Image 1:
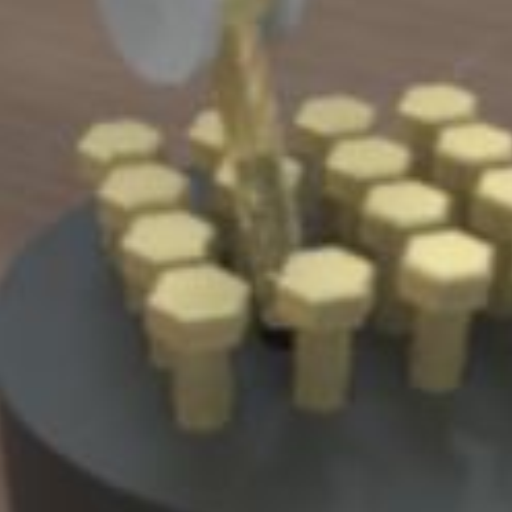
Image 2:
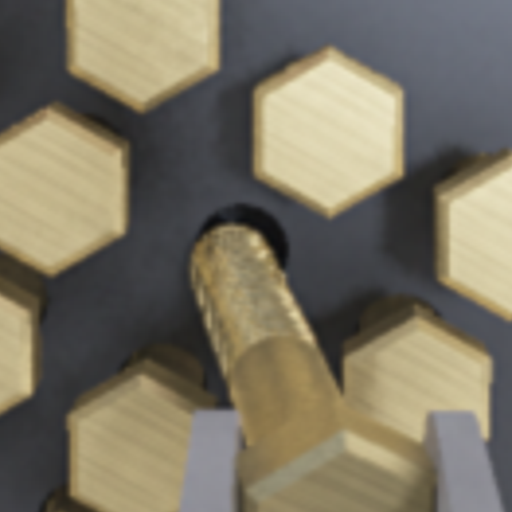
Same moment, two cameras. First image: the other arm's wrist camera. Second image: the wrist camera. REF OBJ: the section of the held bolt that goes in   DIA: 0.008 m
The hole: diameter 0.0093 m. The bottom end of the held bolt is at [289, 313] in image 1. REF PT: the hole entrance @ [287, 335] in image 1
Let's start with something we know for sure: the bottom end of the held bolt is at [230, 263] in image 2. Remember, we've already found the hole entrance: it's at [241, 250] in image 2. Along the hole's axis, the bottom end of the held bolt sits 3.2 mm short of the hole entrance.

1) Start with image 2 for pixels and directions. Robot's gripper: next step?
Swing the held bolt's tail end 10 deg left and 7 deg up in the image, pivoting on its tip. Move the held bolt 1.0 mm right and 0.6 mm up in the image. Then slide it straight in.
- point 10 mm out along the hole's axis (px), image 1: [289, 278]
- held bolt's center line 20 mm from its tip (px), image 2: [262, 340]
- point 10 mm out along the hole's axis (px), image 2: [238, 272]
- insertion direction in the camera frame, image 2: [0.00, -0.11, 0.99]
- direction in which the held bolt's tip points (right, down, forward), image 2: [-0.17, -0.22, 0.96]
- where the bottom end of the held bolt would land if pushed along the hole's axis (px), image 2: [231, 256]
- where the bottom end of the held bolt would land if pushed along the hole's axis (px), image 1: [288, 331]
